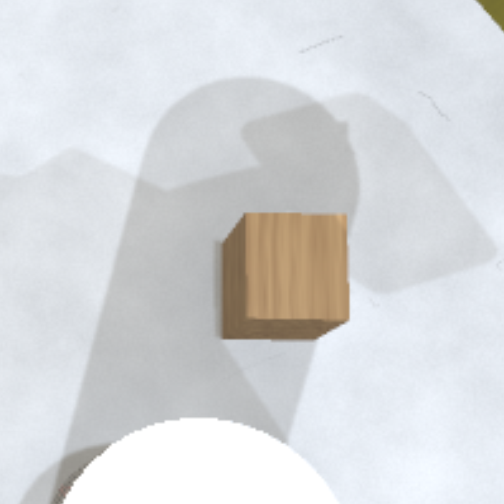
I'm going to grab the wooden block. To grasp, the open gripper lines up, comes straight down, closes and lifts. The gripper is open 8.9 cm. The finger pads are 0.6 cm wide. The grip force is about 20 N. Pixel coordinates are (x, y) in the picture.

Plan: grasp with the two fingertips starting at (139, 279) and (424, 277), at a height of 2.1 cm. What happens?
It's held firmly, and lifts cleanly.
